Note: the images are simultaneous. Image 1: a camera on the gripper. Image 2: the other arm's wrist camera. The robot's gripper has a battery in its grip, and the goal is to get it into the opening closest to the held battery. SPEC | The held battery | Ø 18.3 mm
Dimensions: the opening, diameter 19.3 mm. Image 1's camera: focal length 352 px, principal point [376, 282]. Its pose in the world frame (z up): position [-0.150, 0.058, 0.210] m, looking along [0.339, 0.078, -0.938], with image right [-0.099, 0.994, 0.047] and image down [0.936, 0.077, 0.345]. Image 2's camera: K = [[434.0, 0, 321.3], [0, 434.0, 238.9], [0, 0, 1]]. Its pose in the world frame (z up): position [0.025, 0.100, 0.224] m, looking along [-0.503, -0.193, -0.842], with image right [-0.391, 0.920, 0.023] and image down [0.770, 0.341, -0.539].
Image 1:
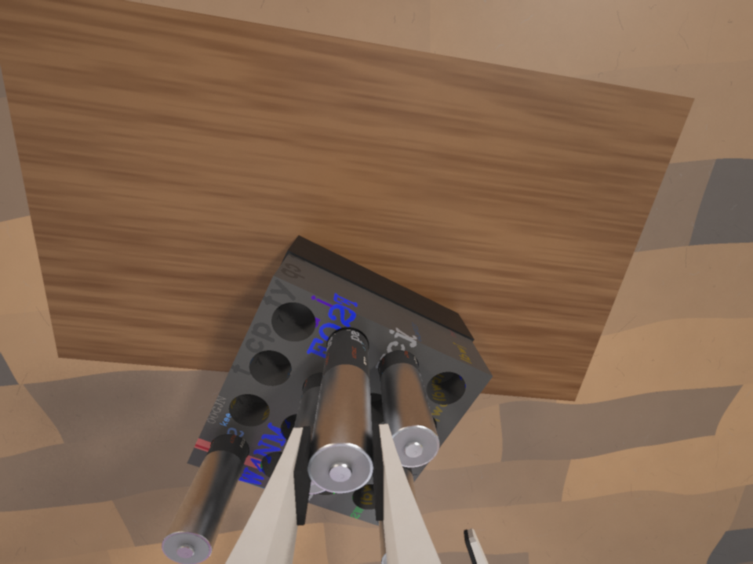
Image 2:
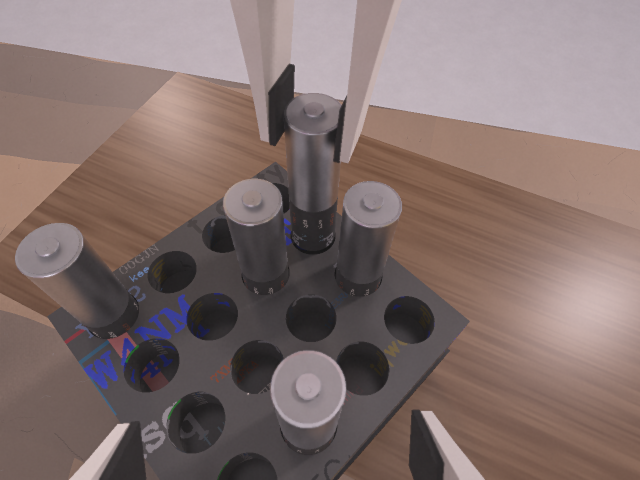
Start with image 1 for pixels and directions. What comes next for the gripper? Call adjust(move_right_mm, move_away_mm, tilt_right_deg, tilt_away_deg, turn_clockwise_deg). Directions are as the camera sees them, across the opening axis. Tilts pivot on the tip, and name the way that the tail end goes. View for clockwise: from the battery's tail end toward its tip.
adjust(0.0, 0.1, 0, 0, 0)

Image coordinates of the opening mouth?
[347, 345]

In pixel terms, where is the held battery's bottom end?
[347, 347]

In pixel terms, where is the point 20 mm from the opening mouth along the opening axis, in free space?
[346, 371]

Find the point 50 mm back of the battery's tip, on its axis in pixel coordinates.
[342, 429]

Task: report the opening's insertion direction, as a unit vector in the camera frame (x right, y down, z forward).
[-0.05, -0.34, 0.94]

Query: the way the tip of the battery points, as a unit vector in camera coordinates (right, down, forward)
[-0.05, -0.35, 0.94]

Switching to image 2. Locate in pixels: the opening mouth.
[313, 235]

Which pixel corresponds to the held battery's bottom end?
[313, 233]

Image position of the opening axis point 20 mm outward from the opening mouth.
[313, 206]

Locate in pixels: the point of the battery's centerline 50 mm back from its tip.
[313, 148]

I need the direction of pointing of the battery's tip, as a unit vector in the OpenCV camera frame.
[-0.02, 0.54, 0.84]

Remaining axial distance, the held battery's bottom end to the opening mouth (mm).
1.5 mm

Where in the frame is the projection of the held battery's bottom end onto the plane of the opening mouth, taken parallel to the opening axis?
[313, 234]

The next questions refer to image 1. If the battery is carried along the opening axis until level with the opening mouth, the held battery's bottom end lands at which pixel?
[347, 345]

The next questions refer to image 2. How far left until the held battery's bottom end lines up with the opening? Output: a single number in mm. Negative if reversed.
0.0
